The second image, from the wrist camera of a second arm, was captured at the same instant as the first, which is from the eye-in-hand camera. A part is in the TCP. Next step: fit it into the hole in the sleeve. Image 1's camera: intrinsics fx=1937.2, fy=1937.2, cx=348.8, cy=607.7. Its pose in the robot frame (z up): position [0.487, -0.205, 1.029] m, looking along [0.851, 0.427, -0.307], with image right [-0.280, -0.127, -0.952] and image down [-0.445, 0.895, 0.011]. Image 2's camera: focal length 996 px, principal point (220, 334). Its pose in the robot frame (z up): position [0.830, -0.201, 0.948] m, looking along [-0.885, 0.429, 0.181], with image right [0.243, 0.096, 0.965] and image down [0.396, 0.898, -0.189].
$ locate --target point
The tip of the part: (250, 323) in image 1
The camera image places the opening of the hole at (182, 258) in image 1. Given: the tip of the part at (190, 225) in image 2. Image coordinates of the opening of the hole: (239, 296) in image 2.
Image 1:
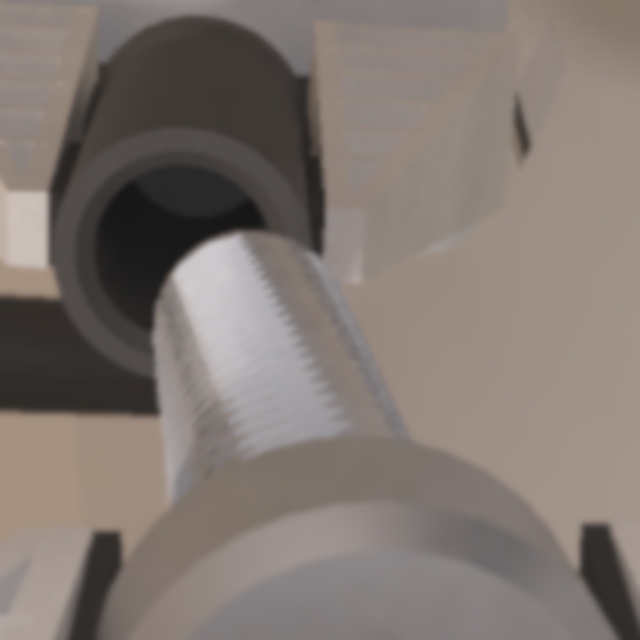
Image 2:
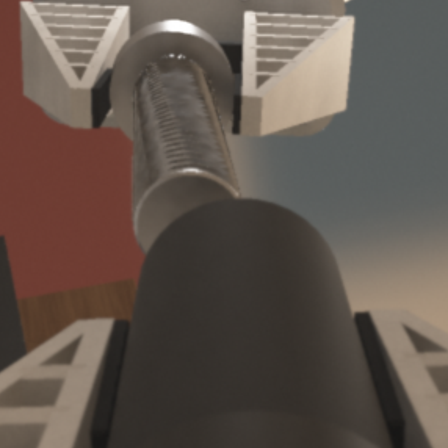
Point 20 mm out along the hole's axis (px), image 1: (176, 310)
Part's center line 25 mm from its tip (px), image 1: (269, 394)
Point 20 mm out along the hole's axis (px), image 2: (237, 247)
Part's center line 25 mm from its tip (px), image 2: (183, 176)
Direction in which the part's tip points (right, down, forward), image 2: [0.08, 0.47, -0.88]
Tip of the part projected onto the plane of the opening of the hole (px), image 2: (185, 289)
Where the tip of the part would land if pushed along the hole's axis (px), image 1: (251, 250)
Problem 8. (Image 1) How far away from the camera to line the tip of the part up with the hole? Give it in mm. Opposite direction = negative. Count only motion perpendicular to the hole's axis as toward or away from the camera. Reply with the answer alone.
1.6
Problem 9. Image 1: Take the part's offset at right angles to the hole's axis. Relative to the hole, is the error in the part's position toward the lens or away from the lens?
Toward the lens
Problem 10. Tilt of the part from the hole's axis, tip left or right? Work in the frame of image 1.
Left
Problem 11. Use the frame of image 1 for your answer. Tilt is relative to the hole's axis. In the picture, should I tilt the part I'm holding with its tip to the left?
No
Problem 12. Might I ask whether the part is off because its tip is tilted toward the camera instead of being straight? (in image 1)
No
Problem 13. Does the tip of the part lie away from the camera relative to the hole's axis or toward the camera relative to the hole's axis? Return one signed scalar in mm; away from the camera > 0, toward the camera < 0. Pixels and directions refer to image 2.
-1.0
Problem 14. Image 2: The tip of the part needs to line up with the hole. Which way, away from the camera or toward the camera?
Away
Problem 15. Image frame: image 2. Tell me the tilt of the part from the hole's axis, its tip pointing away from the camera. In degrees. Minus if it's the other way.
3
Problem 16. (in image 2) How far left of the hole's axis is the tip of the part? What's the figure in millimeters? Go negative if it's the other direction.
7.9
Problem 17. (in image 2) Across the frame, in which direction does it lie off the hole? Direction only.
left
